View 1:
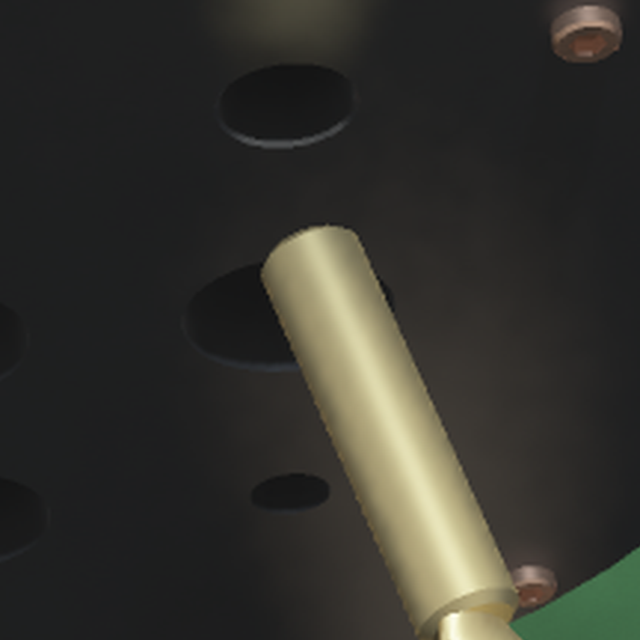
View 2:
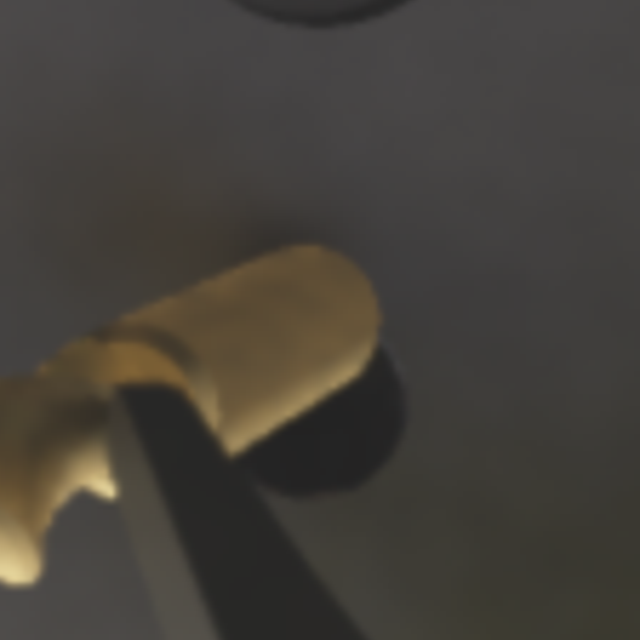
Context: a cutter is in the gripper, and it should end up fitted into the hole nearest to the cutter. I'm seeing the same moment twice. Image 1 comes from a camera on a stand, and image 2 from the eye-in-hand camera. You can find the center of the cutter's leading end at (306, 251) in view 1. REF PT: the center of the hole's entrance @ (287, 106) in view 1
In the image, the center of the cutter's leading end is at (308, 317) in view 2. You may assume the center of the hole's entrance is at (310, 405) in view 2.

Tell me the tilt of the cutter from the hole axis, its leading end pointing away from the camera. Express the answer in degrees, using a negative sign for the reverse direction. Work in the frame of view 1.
-1
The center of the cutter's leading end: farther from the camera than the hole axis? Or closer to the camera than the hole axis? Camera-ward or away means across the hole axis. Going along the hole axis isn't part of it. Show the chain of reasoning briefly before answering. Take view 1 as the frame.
Leading end at (306, 251), hole at (287, 106)
Gap along the axis ≈ 10.6 mm
Pushed straight in, it lands at (295, 152)
Its miss has a component of 46.9 px farther from the camera
Scale that way ≈ 6.25 px/mm
Offset = 46.9 / 6.25 = 7.5 mm
Answer: Farther
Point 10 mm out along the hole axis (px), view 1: (298, 200)
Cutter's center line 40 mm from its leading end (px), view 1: (471, 622)
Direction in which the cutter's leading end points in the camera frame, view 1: [-0.37, -0.84, 0.40]
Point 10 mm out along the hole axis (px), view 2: (315, 431)
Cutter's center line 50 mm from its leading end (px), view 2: (68, 444)
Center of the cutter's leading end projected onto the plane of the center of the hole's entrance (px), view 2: (303, 296)
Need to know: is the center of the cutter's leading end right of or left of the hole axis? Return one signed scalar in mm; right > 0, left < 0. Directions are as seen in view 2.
-0.9
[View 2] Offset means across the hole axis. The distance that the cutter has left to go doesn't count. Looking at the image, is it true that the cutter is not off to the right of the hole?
Yes
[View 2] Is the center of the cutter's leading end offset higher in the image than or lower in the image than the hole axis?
Higher
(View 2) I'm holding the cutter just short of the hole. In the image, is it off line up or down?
up
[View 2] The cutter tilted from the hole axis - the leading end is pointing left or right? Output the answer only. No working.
Right
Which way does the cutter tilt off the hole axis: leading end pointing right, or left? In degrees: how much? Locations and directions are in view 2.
Right, 15 deg
